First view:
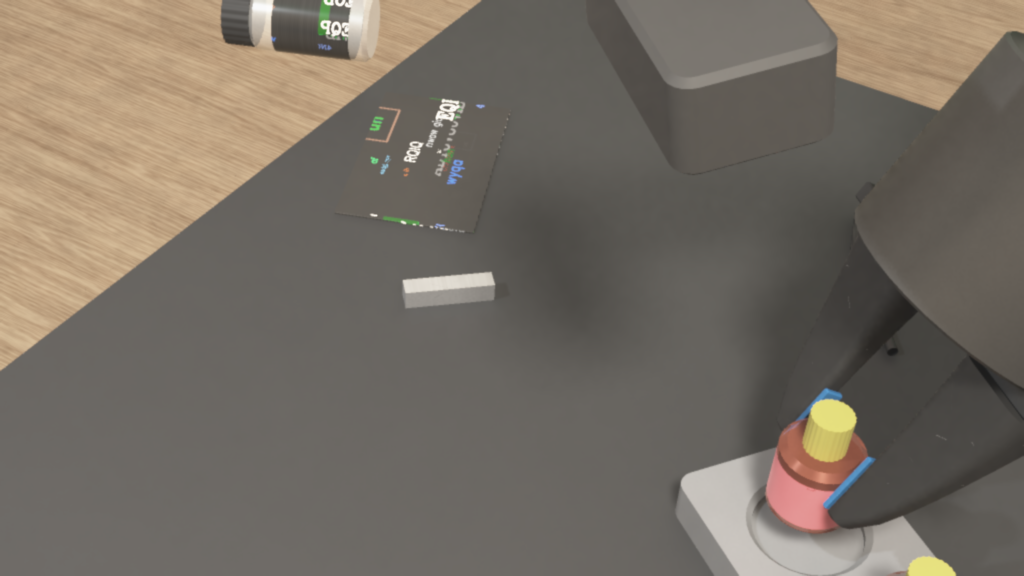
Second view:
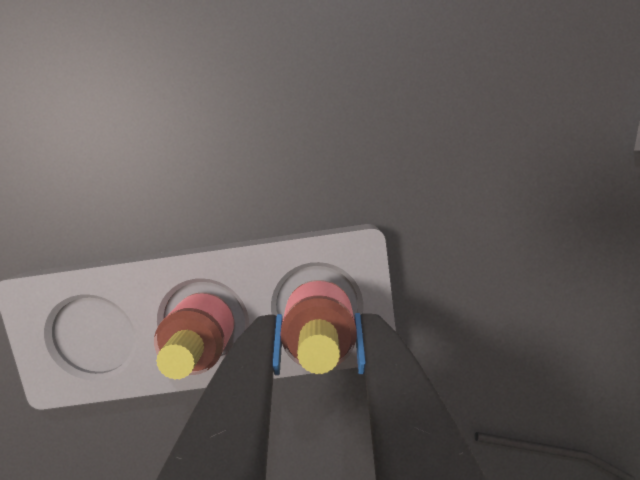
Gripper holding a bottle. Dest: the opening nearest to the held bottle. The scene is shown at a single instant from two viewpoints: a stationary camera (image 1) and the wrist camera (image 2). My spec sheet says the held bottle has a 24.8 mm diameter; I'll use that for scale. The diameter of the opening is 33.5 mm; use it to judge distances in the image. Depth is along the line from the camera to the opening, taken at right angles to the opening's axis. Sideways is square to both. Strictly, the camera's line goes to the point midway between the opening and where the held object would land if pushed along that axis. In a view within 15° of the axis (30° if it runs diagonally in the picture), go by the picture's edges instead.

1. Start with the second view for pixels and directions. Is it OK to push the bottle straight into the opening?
Yes. It's lined up and straight, so push it straight in.
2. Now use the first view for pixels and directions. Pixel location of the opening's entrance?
[809, 525]
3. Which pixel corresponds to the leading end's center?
[807, 504]
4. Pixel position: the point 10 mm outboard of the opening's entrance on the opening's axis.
[816, 503]
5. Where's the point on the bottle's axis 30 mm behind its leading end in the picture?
[828, 433]
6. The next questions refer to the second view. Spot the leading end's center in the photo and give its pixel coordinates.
[318, 309]
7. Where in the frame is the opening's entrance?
[317, 307]
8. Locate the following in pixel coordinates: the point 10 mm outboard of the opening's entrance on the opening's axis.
[317, 316]
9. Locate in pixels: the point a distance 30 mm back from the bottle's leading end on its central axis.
[318, 343]
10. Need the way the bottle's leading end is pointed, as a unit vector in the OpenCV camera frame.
[0.00, -0.19, 0.98]
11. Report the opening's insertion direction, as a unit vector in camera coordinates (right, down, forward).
[-0.01, -0.19, 0.98]
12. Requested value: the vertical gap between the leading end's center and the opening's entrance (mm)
9 mm
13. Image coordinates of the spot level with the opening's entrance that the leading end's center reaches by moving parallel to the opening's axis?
[318, 301]
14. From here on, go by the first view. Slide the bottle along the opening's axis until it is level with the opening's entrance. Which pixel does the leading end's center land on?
[801, 525]
